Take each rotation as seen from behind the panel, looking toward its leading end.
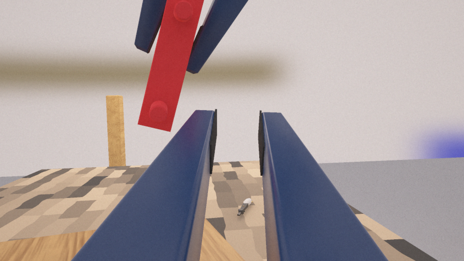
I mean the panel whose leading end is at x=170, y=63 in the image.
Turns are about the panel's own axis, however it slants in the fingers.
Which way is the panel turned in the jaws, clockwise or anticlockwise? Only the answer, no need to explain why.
clockwise

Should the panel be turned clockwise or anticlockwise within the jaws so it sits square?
anticlockwise
